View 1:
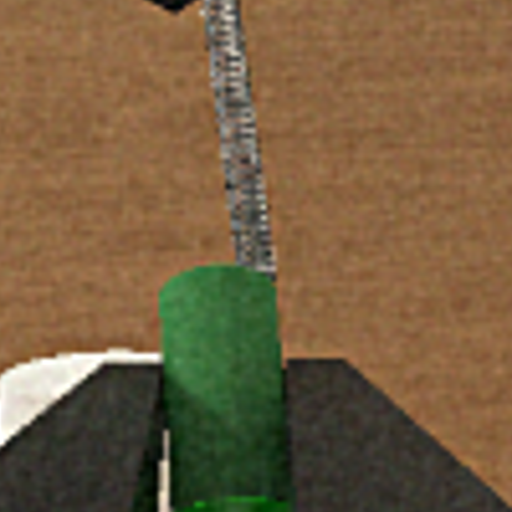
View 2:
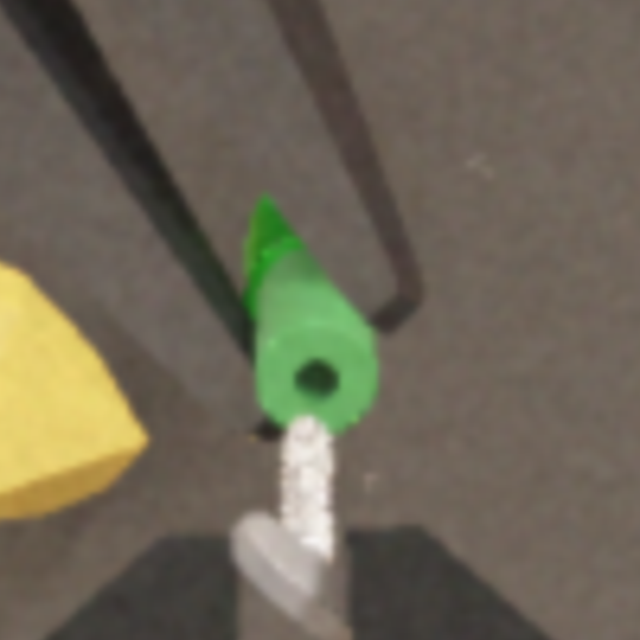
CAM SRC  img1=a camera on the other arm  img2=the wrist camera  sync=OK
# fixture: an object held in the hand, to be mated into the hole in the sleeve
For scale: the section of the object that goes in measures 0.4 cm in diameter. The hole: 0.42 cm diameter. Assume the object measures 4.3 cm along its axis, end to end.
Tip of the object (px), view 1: (257, 281)
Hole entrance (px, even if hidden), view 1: (217, 291)
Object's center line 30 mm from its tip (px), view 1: (223, 24)
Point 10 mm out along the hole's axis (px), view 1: (211, 202)
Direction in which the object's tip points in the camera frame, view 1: [0.13, 0.92, -0.37]
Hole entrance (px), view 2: (316, 380)
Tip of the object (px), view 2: (306, 438)
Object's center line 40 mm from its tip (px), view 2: (308, 595)
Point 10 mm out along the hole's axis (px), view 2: (317, 419)
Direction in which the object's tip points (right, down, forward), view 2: [-0.04, -0.35, 0.94]
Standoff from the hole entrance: 2 mm
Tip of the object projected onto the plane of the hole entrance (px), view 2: (306, 429)
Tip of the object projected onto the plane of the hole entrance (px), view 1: (259, 301)

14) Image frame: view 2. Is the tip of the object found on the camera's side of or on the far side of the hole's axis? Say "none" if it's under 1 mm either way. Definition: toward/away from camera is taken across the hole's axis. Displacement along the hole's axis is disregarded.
Far side

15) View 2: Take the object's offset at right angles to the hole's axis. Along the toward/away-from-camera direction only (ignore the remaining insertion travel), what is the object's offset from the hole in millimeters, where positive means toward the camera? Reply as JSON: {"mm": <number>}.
{"mm": -5}

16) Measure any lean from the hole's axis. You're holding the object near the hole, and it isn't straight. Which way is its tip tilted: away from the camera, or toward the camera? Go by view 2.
away

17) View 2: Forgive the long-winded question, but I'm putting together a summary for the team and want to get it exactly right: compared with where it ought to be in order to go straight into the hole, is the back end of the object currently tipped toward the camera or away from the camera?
Toward
